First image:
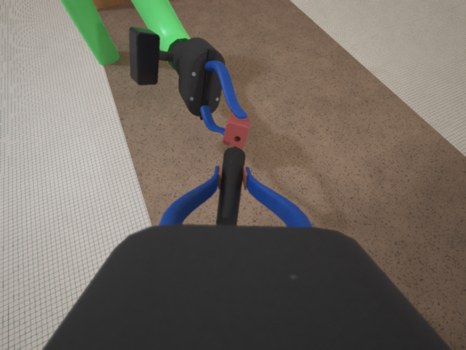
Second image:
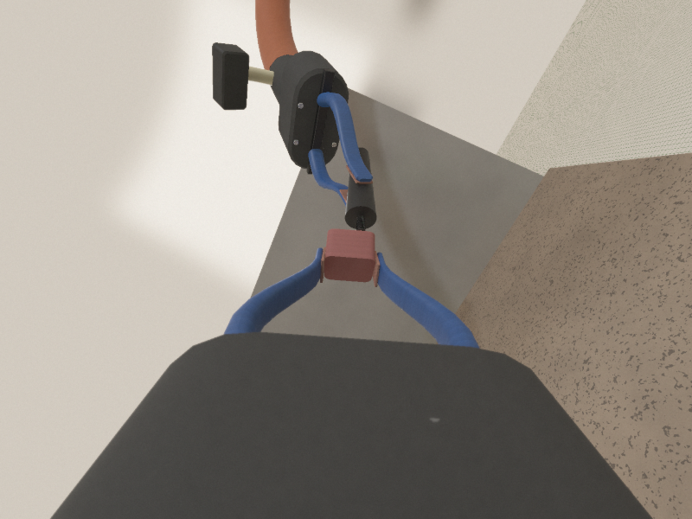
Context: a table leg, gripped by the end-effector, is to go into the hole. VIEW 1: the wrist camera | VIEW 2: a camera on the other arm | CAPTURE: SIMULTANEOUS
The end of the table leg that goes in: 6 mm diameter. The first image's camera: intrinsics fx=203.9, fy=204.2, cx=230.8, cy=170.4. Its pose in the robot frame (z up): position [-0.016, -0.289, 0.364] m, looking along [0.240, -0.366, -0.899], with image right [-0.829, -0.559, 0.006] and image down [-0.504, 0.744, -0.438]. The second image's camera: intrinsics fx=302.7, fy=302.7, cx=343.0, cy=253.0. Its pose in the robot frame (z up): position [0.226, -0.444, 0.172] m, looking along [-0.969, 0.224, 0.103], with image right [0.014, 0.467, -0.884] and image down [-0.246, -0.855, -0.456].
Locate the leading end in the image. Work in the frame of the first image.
(235, 148)
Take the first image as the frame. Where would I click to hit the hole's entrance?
(237, 139)
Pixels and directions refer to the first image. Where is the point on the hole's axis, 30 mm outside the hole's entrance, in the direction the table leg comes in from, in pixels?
(233, 156)
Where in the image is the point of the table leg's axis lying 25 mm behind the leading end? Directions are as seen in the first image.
(233, 164)
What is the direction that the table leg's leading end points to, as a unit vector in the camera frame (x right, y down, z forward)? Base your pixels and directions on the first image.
[0.08, -0.66, 0.75]
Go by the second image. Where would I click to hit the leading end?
(360, 231)
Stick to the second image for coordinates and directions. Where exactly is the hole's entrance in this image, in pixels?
(354, 245)
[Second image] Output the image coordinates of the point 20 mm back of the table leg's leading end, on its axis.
(360, 211)
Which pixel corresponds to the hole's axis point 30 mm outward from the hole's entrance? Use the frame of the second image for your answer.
(355, 210)
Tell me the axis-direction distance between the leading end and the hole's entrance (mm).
11.7
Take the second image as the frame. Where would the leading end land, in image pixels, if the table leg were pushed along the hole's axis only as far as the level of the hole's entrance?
(360, 246)
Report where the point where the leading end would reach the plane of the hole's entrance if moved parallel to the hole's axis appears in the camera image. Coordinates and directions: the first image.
(236, 142)
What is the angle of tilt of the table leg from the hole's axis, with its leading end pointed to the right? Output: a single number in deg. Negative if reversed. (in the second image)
1
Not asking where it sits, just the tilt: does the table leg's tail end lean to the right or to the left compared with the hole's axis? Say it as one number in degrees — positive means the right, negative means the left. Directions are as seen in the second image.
-1
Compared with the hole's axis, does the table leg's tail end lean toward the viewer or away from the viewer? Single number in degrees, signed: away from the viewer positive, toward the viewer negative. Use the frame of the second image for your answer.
3
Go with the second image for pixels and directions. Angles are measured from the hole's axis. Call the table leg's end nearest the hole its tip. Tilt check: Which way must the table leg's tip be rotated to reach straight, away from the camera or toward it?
The tip must be rotated 3° away from the camera.
